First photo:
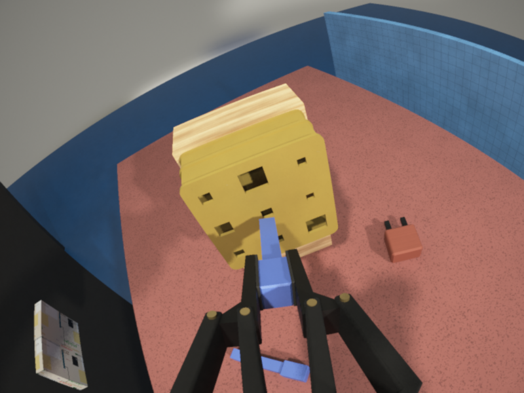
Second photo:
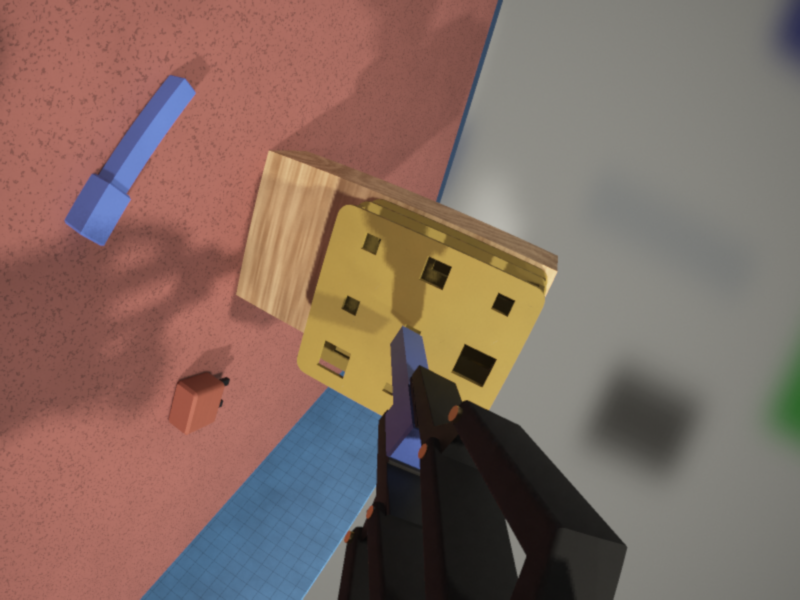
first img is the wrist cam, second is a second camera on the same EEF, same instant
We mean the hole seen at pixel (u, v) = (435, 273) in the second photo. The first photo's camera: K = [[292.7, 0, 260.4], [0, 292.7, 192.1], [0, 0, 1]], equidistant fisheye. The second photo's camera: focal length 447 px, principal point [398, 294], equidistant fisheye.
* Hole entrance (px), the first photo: [224, 229]
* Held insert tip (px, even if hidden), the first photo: [267, 224]
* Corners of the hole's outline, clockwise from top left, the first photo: [213, 227], [229, 221], [235, 231], [220, 236]
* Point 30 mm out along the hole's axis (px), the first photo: [230, 258]
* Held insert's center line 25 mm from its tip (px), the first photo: [269, 240]
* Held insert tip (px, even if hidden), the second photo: [406, 339]
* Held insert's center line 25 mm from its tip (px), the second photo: [409, 363]
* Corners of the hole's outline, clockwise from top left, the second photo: [427, 255], [452, 266], [442, 290], [418, 279]
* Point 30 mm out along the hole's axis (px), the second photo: [416, 288]
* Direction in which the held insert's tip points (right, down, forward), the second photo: [-0.04, -0.35, 0.94]
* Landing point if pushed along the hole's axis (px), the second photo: [413, 331]
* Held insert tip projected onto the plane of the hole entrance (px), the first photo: [263, 213]
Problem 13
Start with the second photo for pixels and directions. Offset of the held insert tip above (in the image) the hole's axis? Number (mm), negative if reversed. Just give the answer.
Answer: -32.8
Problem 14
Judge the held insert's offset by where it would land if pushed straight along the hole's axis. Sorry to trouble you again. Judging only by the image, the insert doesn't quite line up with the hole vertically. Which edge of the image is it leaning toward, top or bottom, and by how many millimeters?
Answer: Bottom, 32.8 mm
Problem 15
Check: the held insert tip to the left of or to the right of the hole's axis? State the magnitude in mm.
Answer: 11.2 mm left
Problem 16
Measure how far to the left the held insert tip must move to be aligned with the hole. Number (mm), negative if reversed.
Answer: -11.2
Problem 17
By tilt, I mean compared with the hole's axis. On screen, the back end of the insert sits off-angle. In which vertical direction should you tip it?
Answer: Up
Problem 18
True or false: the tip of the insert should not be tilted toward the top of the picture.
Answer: True
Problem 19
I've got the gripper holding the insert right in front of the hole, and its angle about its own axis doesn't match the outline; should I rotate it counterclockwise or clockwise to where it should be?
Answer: Rotate it 12.2° counterclockwise.
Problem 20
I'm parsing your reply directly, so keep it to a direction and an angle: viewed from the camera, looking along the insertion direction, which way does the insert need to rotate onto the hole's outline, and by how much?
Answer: counterclockwise 12.2°
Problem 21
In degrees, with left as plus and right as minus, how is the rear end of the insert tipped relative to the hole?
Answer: -22.6°
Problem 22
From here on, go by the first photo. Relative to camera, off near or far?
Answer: Near
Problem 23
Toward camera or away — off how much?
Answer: 6.1 mm toward the camera.
